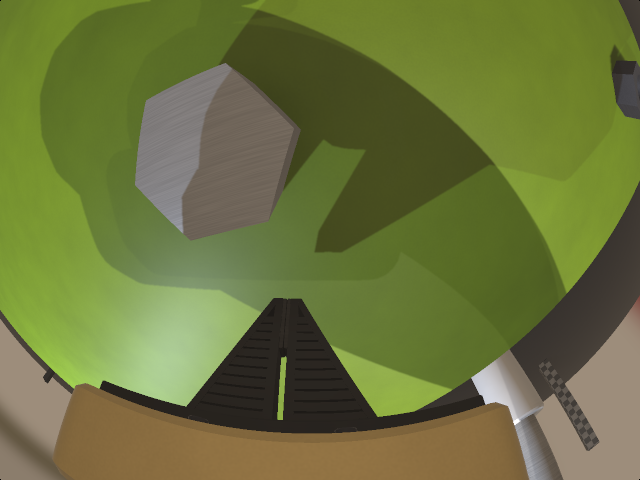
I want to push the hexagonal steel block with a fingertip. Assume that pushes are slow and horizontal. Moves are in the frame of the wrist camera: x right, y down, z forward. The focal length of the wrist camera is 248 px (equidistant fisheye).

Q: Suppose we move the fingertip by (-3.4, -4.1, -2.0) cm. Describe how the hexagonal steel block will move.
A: It slides, and turns clockwise by about 25° (seen from above).

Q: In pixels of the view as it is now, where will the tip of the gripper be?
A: (184, 193)
